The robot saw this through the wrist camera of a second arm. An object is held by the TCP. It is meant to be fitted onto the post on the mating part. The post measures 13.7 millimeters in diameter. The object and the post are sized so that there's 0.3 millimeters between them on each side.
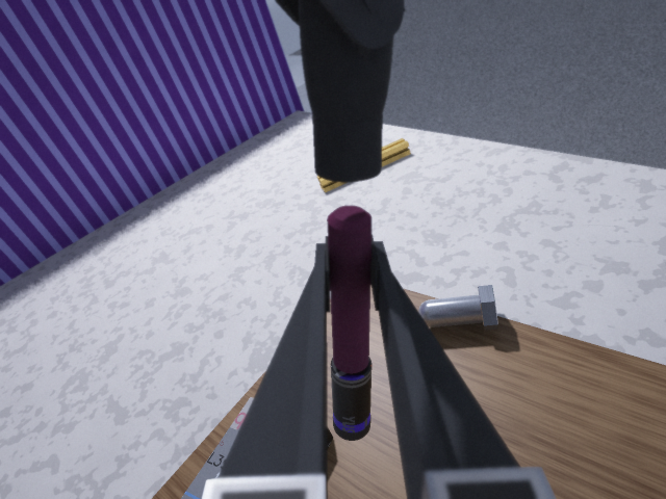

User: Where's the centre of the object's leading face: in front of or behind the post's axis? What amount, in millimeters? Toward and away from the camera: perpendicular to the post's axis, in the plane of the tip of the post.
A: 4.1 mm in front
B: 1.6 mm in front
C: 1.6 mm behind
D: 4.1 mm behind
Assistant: D
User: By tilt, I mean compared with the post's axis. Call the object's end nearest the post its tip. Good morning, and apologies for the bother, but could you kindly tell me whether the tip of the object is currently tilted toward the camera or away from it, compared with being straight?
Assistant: Toward
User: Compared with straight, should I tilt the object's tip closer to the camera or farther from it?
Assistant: Farther from the camera.
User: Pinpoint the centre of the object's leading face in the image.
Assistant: [348, 171]
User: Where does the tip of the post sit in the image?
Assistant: [349, 213]
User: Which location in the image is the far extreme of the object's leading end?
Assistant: [347, 161]
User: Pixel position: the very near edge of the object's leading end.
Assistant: [348, 182]
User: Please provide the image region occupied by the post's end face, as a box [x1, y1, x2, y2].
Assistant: [333, 205, 365, 221]
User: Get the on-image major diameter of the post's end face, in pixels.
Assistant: 32
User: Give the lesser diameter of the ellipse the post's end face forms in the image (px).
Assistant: 16
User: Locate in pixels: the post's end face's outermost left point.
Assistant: [333, 213]
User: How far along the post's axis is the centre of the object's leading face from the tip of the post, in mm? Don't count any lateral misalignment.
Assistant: 11.7 mm
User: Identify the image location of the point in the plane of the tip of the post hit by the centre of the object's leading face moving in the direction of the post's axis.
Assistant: [348, 206]
